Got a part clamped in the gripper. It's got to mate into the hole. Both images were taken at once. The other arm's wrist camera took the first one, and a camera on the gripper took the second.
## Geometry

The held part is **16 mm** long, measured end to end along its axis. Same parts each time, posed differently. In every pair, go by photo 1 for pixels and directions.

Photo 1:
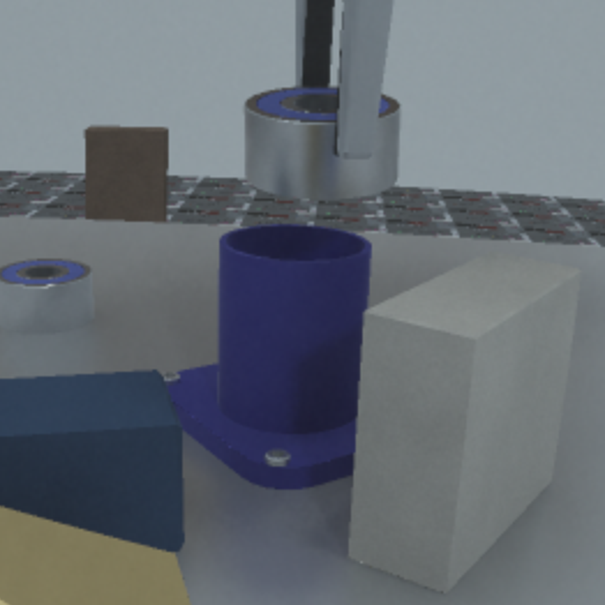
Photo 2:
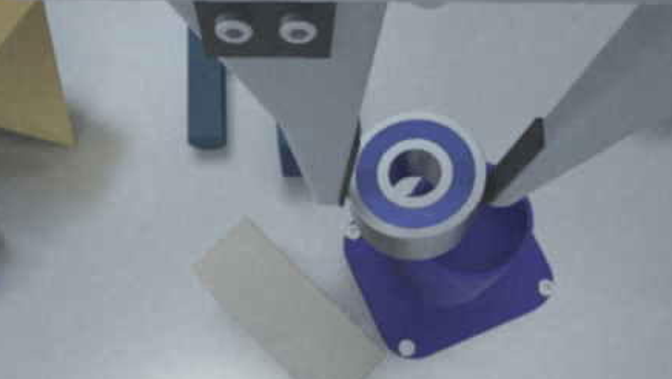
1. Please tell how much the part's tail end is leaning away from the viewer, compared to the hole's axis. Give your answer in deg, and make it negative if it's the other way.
-8

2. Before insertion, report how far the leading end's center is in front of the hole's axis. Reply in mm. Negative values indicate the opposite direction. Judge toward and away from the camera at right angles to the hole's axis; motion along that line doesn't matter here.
18.5

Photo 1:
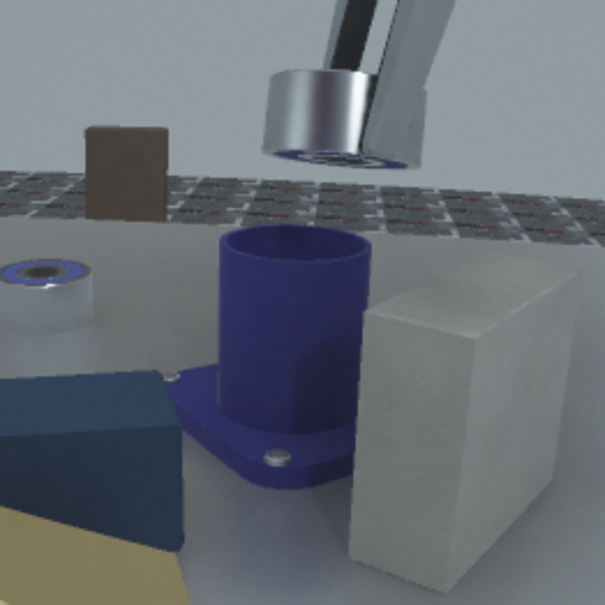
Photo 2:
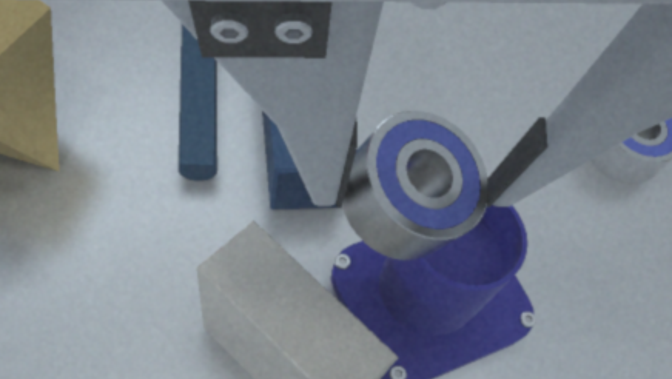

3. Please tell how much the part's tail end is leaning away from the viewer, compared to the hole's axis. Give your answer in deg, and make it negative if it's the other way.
15

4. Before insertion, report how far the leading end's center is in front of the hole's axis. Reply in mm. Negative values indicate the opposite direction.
26.5

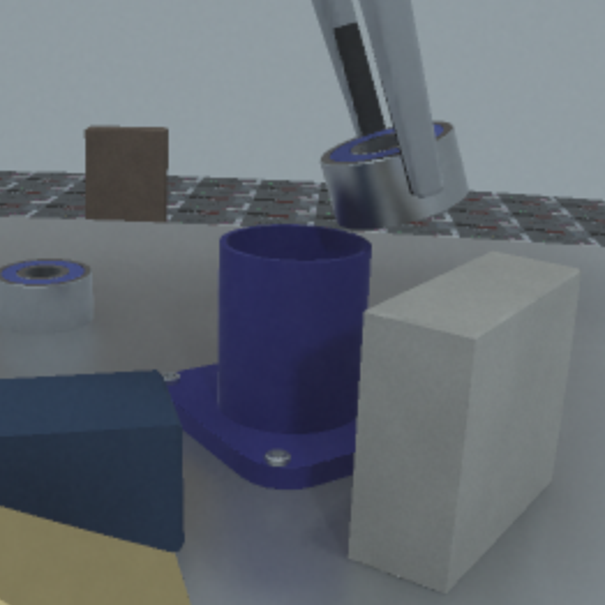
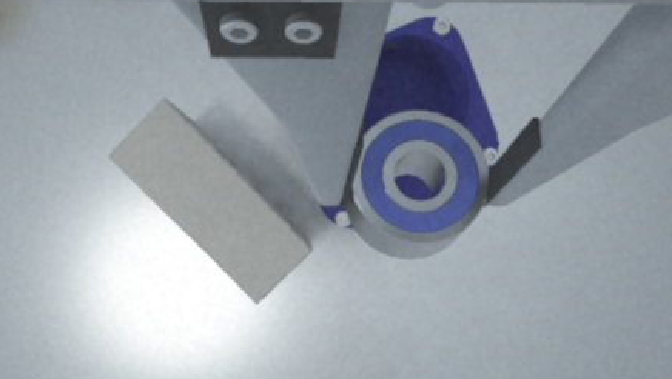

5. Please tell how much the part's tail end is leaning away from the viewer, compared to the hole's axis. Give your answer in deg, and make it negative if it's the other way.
-4

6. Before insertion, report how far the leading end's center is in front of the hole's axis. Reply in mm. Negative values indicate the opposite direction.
-5.8

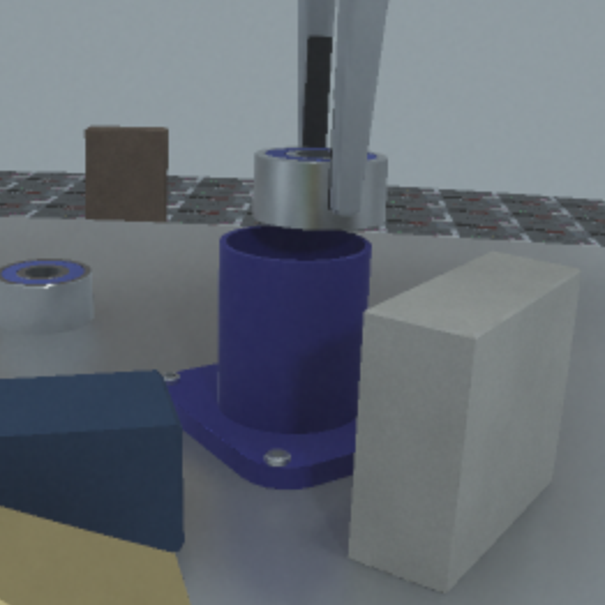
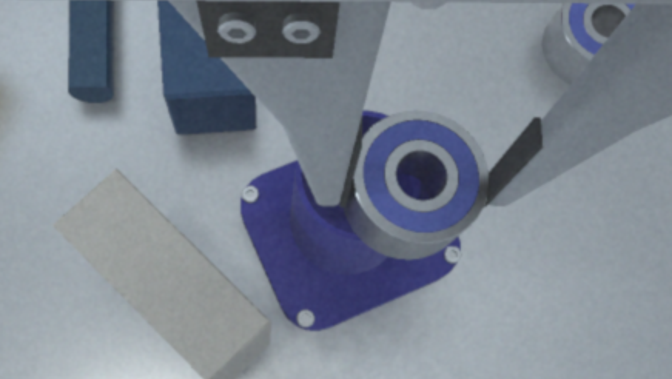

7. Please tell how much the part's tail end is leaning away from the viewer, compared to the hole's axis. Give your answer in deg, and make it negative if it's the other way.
2

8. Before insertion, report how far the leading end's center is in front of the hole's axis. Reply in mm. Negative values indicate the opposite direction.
-11.4

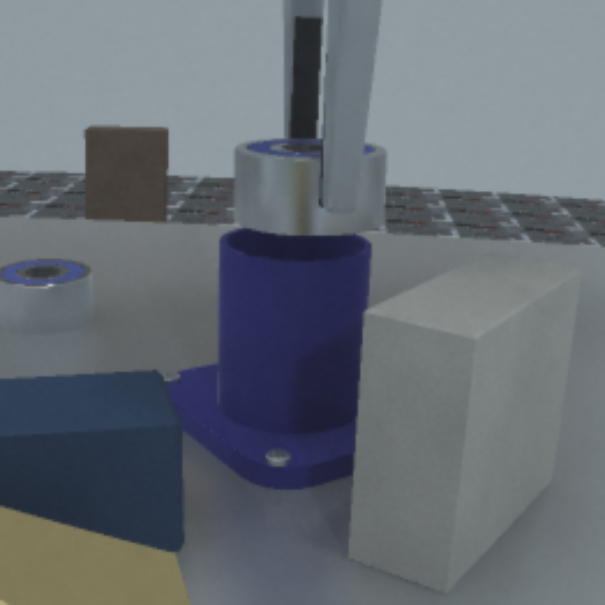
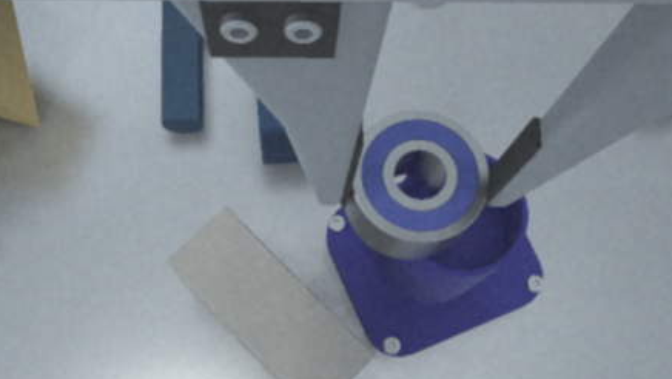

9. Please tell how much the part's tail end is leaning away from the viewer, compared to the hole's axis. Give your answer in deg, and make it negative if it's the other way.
1

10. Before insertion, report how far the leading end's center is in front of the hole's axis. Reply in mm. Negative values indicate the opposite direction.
16.8

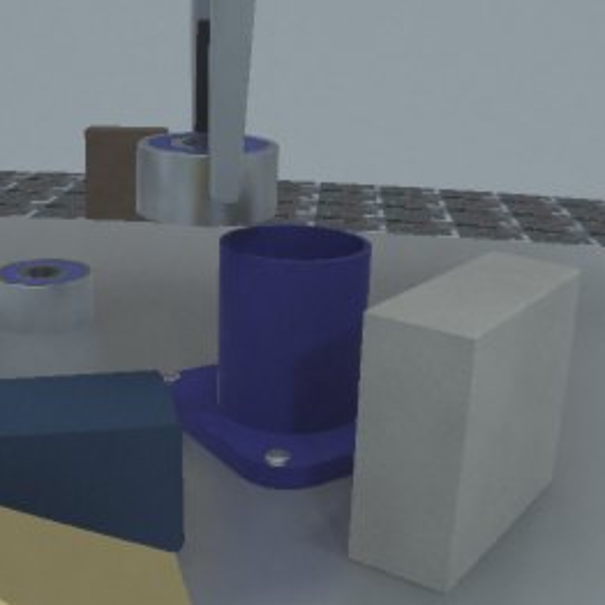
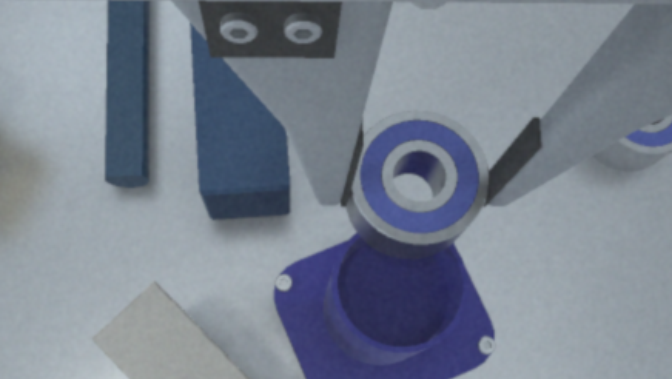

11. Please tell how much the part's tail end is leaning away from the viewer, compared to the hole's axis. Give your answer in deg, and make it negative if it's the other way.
-1

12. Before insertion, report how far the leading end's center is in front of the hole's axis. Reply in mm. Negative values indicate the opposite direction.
1.9
